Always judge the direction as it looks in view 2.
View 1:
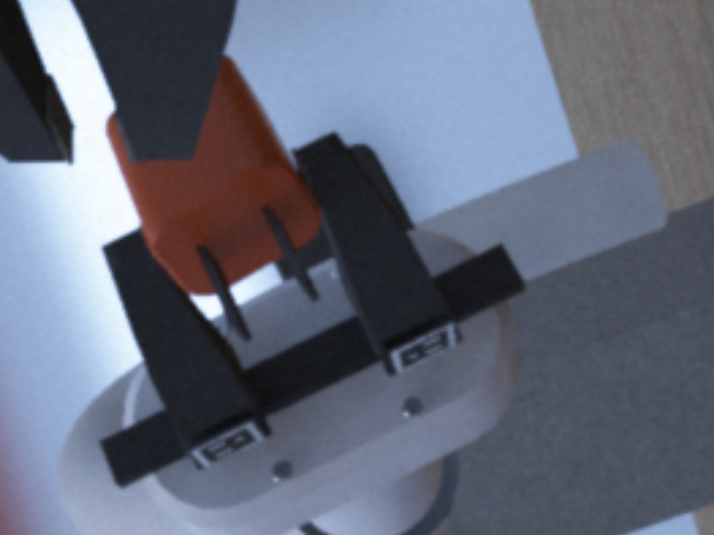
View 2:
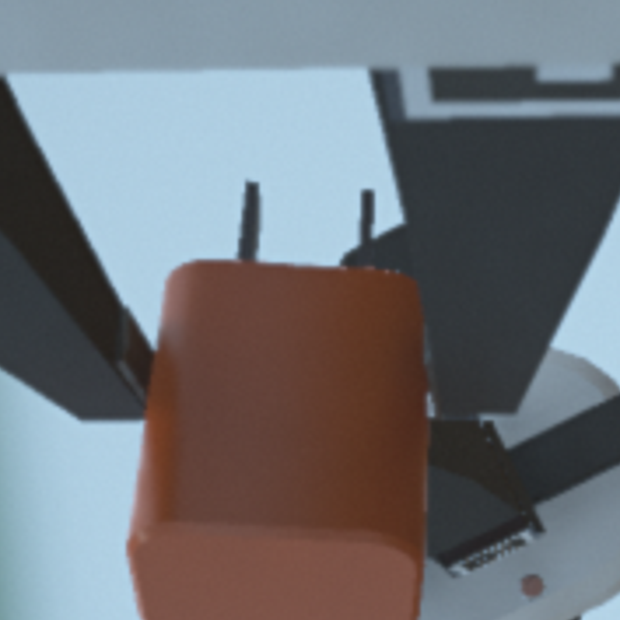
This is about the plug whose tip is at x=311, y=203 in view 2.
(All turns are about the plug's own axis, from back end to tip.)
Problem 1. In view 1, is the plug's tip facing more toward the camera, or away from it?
Toward
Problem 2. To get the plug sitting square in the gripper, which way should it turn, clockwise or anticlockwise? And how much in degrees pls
7.0° anticlockwise
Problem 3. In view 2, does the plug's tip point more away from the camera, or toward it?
Away
